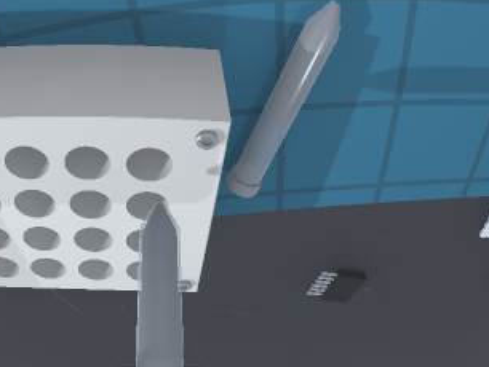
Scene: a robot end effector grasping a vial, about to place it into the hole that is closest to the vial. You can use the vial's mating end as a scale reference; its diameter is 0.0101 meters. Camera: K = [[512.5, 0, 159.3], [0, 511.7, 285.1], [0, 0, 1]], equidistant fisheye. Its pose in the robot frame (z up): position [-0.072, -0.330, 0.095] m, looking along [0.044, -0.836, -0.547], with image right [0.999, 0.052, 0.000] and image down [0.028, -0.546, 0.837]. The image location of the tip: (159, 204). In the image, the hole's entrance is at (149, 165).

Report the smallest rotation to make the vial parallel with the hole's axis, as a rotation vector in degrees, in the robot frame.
[0, 0, 0]
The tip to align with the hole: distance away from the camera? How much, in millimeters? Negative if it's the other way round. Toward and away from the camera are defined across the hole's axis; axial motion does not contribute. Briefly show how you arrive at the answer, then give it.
Tip at (159, 204), hole at (149, 165)
Gap along the axis ≈ 10.0 mm
Pushed straight in, it lands at (159, 177)
Its miss has a component of 12.1 px away from the camera
Scale that way ≈ 2.63 px/mm
Offset = 12.1 / 2.63 = 4.6 mm
=> -4.6
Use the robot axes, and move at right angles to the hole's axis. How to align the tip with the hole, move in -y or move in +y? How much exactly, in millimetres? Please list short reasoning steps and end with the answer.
Move right ≈ -2.8 mm, along [1.00, 0.04, 0.00]
Move away from the camera ≈ -4.6 mm, along [0.04, -1.00, 0.00]
y: -2.8 × 0.04 + -4.6 × -1.0 = 4.5 mm
=> +y, 4.5 mm
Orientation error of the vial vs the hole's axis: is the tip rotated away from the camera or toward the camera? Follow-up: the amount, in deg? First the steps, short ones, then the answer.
Tip at (159, 204)
30 mm back along its center line: (159, 302)
If it were straight, that would be at (159, 302)
The difference has a component of 0.0 px toward the camera
At about 2.28 px/mm, that's 0.0 / 2.28 = 0.0 mm
Its rear end leans asin(0.0 / 30) = 0° that way
=> 0 deg
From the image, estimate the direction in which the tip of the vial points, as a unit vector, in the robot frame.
[0.00, 0.00, -1.00]
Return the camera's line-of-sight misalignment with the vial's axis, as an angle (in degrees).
48 deg
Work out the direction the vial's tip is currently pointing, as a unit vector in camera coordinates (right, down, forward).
[0.00, -0.84, 0.55]
